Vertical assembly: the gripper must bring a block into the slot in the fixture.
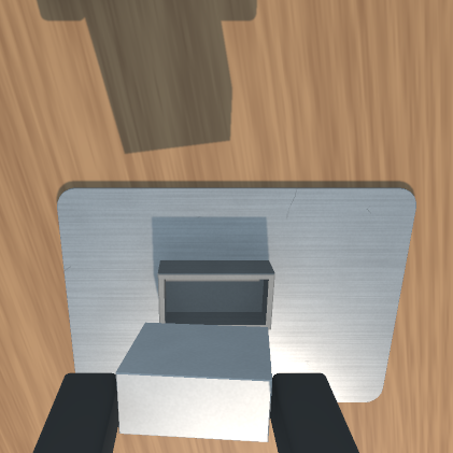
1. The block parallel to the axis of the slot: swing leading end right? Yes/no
No

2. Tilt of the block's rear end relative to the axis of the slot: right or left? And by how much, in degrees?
Left, 6 deg

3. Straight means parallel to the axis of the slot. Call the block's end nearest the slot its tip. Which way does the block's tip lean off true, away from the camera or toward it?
Away

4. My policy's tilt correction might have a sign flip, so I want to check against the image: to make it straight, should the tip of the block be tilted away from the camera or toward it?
The tip should be tilted toward the camera.

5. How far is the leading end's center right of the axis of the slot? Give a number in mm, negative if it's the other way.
-5

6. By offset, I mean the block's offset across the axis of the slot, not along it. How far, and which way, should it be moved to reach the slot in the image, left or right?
5 mm right

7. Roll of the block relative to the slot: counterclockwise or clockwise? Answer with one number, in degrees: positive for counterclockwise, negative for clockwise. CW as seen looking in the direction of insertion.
0
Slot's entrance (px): (215, 302)
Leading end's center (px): (205, 350)
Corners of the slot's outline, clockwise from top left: (163, 279), (268, 279), (265, 324), (164, 324)
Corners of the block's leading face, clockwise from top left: (145, 322), (268, 326), (264, 377), (146, 372)
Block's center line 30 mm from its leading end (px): (195, 394)
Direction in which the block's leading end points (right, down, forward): [0.11, -0.37, 0.92]
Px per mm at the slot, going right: 2.8
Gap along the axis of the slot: 38 mm
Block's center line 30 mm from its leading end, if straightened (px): (208, 402)
